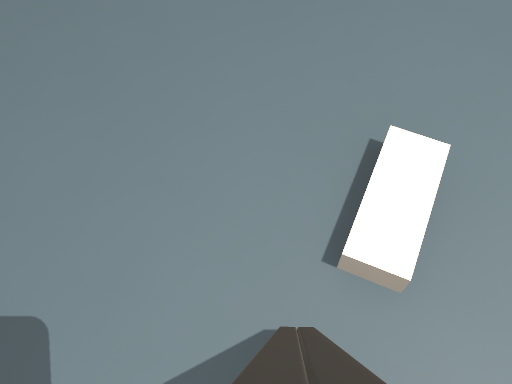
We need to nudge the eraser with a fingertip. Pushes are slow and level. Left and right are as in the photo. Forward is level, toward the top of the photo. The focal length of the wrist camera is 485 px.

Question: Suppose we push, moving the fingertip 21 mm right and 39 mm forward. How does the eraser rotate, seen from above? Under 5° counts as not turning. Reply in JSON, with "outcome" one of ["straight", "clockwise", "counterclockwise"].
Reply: {"outcome": "clockwise"}

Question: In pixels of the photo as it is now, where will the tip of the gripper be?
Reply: (355, 226)

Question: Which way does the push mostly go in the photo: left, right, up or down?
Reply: up

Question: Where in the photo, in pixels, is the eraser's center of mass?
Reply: (395, 204)
